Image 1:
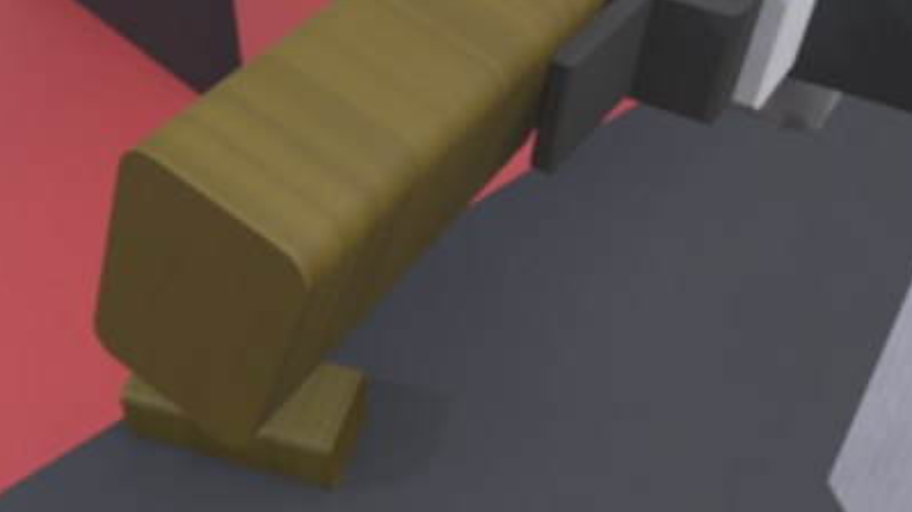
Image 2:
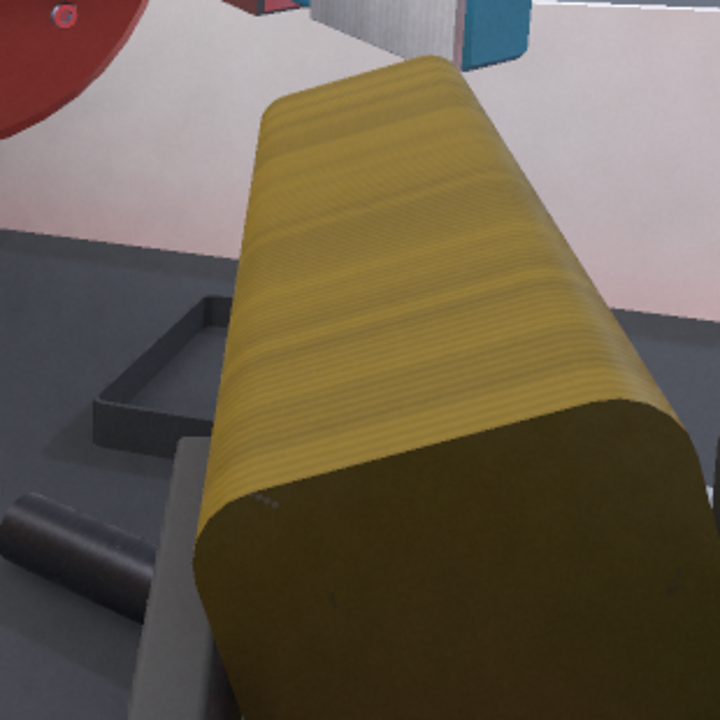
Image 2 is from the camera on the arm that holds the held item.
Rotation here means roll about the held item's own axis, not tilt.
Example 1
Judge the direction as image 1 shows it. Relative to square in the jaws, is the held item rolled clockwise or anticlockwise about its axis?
clockwise
